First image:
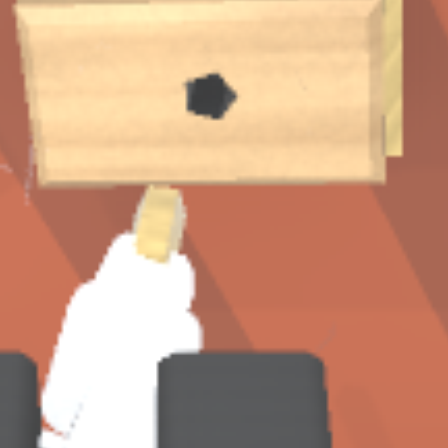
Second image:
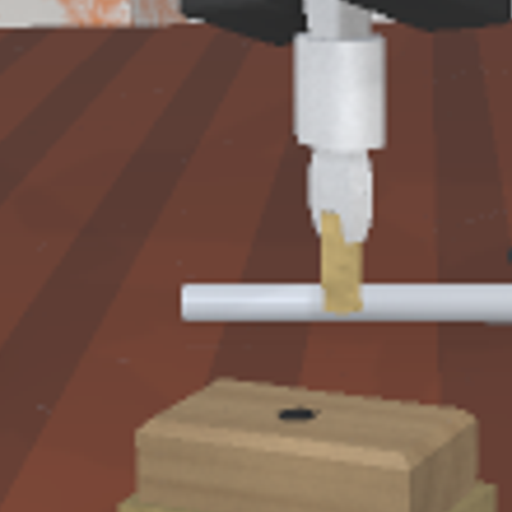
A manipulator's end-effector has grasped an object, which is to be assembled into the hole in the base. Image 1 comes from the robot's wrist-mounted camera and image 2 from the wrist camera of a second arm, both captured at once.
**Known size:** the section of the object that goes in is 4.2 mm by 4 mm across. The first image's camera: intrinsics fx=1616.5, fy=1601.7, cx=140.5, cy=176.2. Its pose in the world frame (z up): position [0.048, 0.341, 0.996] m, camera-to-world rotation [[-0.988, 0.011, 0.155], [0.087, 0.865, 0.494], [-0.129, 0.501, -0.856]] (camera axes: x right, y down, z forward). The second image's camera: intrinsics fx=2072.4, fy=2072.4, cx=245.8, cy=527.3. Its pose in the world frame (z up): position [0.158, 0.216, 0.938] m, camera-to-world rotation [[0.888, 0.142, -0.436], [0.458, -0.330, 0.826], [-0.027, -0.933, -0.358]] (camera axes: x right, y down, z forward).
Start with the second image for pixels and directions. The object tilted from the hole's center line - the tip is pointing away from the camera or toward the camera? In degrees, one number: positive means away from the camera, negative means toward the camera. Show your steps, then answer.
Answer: If it were straight, the object would be seen about 75° from end-on
It's seen about 75° from end-on
Its tail end leans 75 - 75 = 0°
Final answer: 0
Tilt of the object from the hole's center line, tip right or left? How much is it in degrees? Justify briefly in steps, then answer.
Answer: Tip at (342, 309)
30 mm back along its center line: (339, 22)
If it were straight, that would be at (339, 22)
The difference has a component of 0.0 px left
At about 9.86 px/mm, that's 0.0 / 9.86 = 0.0 mm
Its tail end leans asin(0.0 / 30) = 0° that way
Final answer: 0°
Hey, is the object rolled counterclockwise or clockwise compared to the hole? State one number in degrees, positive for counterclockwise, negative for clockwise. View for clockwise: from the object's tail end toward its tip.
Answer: -27
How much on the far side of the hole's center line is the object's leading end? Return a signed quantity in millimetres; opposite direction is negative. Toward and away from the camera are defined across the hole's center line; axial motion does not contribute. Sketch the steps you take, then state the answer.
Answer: The second image: tip at (342, 309), hole at (297, 414)
The first image: tip at (162, 204), hole at (209, 96)
Let g be the gap along the axis, d the offset away from the second image's camera, and s the offset to the right in the second image
s ≈ 4.9 mm
In the second image it looks 11.1 mm out along the axis: 0.95 g + 0.31 d = 11.1
In the first image it looks -2.1 mm across the axis (right is positive): 0.64 d - 0.77 s = -2.1
Solving: g = 10.8 mm, d = 2.6 mm
Final answer: 2.6
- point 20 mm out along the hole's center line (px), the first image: (185, 213)
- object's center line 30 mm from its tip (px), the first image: (110, 429)
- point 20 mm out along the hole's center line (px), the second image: (293, 231)
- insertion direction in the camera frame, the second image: [0.03, 0.93, 0.36]
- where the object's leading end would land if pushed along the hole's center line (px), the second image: (343, 406)
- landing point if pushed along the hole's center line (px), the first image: (176, 142)
